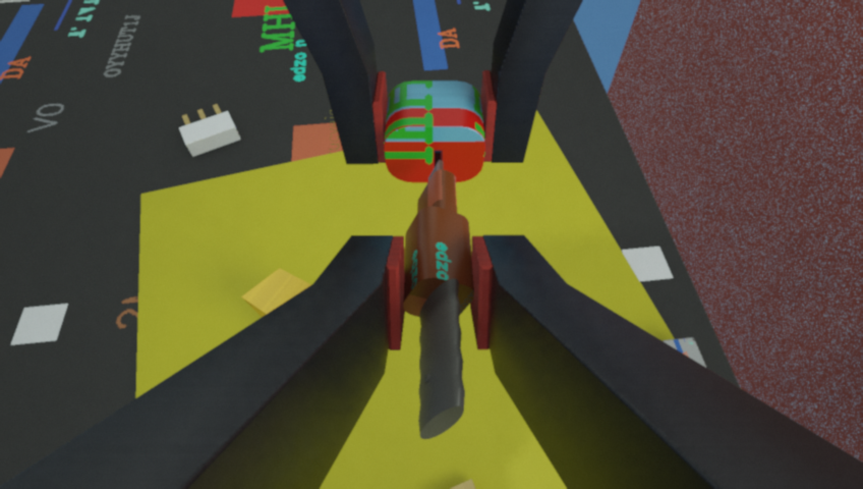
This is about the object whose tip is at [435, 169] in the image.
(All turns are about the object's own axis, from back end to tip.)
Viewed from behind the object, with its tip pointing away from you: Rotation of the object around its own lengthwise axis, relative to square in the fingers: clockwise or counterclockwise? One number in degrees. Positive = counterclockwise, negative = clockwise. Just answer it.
-24
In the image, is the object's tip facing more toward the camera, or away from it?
Away
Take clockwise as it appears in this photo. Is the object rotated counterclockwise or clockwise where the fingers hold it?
Clockwise
